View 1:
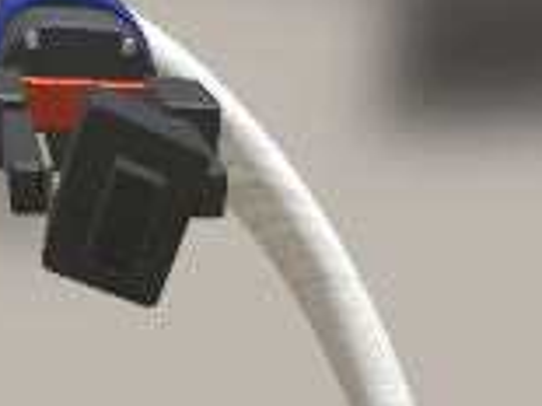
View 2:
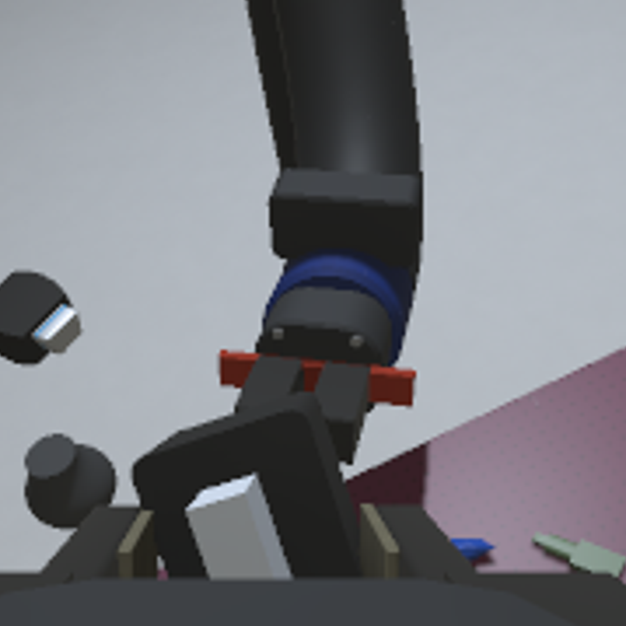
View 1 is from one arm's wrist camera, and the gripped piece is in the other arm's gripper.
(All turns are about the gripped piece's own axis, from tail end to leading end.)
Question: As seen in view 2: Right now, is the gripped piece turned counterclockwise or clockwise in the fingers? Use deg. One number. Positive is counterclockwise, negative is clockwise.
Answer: 19

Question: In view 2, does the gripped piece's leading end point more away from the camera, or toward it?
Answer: Away

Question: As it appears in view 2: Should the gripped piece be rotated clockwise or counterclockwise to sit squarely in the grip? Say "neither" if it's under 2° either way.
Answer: Clockwise

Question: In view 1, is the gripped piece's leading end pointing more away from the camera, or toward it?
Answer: Toward
